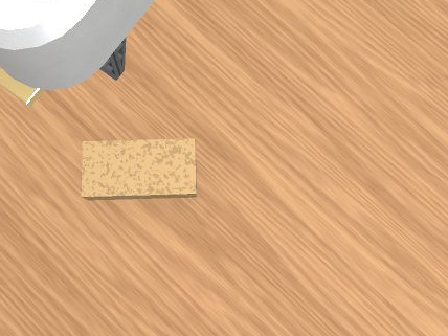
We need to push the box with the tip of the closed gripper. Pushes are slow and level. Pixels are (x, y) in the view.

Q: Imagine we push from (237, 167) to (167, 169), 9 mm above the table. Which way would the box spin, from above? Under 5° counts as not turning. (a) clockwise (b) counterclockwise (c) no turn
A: c
